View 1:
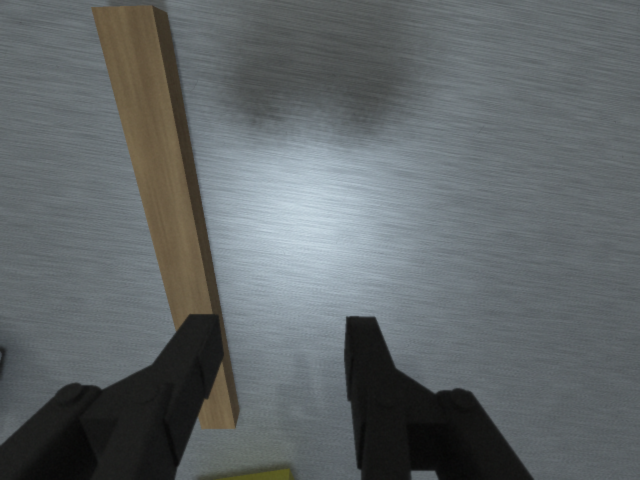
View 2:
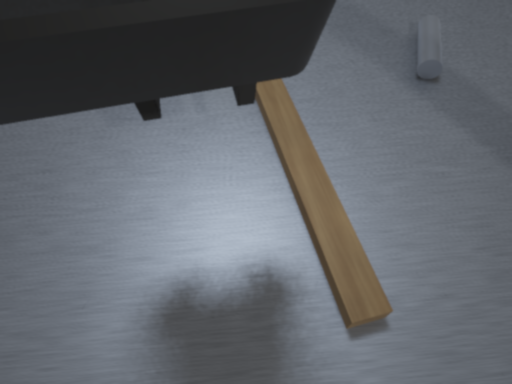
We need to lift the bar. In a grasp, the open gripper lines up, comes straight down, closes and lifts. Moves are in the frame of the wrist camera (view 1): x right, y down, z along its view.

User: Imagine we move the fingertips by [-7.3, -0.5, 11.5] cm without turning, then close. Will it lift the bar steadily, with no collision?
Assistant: Yes.
